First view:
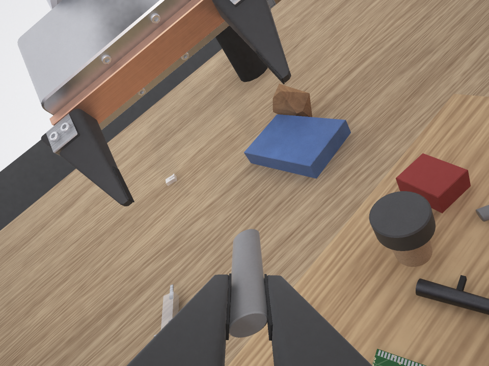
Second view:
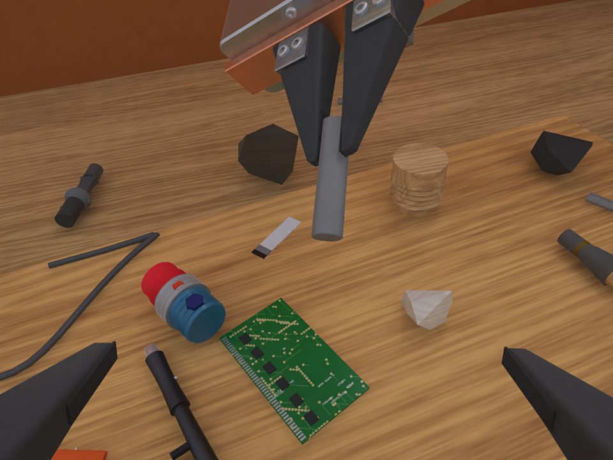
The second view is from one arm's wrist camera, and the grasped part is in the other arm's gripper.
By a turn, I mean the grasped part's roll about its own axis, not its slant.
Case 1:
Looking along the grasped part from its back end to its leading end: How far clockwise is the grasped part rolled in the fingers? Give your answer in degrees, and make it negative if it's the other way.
-32
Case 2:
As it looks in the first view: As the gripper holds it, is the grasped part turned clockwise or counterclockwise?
Counterclockwise
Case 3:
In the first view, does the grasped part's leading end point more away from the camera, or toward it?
Away
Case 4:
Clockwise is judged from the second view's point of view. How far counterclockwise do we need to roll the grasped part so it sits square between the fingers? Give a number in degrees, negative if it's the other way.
32
